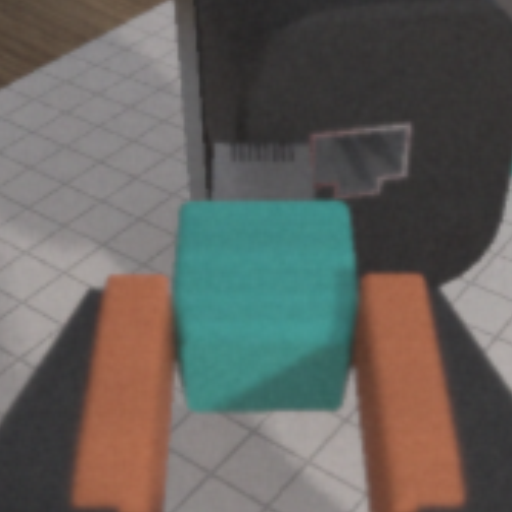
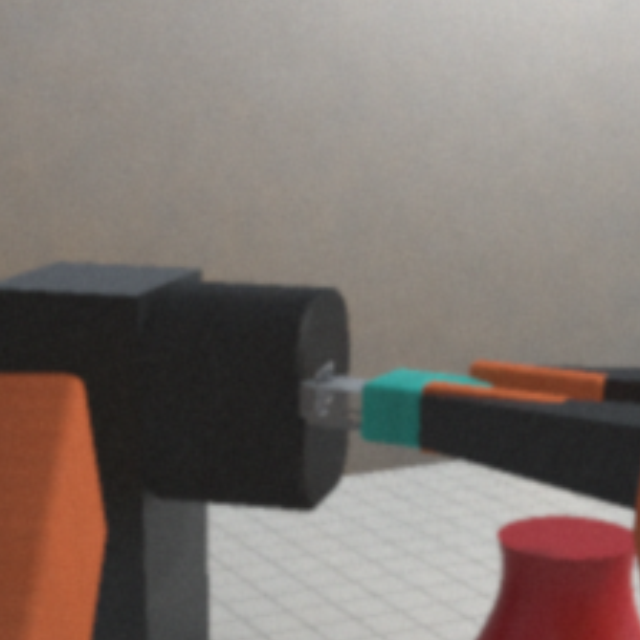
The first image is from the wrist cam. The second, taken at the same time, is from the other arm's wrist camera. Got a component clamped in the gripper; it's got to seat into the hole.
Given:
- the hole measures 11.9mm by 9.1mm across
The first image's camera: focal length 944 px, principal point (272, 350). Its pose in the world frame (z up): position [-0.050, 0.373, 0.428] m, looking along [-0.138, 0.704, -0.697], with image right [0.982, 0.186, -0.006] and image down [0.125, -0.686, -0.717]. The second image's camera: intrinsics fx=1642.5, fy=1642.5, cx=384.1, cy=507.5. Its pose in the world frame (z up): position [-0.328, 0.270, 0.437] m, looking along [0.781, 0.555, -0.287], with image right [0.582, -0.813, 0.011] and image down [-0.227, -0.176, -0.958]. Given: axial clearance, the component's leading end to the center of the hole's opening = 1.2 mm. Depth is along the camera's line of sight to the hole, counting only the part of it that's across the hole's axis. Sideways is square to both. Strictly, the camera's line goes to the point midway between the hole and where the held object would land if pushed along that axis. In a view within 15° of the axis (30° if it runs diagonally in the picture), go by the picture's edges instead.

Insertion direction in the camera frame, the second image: [-0.97, -0.08, 0.23]
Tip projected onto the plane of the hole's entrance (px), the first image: (260, 160)
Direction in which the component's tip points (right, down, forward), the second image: [-0.91, -0.14, 0.38]
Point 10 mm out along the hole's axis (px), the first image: (380, 200)
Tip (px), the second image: (312, 395)

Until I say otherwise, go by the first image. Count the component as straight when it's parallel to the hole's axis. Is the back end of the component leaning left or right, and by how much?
Left, 10°

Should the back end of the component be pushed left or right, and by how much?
Right, 10°

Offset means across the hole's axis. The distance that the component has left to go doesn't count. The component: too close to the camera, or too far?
Too close

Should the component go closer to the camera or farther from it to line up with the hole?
Farther
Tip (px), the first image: (262, 165)
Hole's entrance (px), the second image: (323, 386)
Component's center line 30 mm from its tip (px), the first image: (264, 332)
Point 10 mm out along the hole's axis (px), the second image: (369, 389)
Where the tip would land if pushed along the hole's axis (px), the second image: (306, 394)
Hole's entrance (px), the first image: (359, 156)

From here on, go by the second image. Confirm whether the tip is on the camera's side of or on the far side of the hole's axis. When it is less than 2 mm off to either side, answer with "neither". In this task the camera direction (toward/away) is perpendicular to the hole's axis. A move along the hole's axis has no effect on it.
Camera's side

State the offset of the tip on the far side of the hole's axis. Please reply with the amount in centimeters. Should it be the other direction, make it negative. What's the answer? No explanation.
-1.28
